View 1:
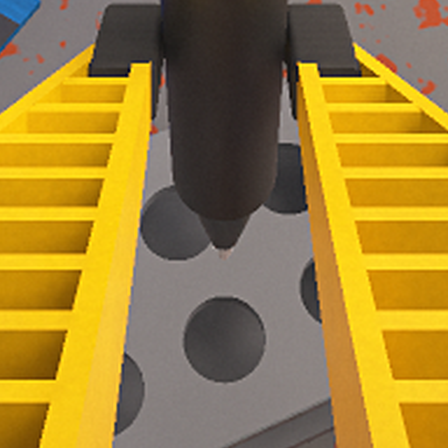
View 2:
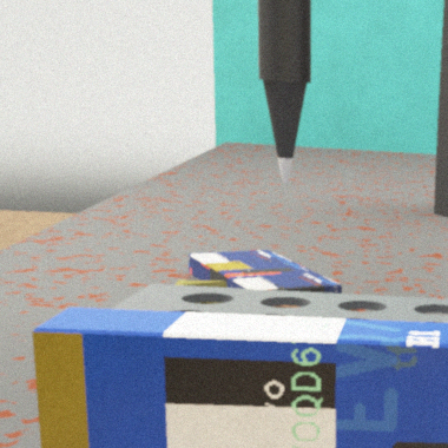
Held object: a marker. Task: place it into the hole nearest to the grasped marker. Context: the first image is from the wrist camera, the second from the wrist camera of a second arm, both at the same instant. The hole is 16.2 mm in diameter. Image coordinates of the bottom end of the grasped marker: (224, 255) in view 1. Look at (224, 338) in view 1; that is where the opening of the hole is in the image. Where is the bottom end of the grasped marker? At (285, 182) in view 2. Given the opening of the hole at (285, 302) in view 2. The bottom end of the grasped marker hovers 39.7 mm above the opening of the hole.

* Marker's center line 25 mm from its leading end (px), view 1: (224, 189)
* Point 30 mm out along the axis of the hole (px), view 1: (224, 277)
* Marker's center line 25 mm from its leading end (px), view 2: (285, 102)
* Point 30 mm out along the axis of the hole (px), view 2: (285, 212)
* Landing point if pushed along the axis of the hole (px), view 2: (286, 302)
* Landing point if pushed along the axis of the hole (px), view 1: (224, 339)
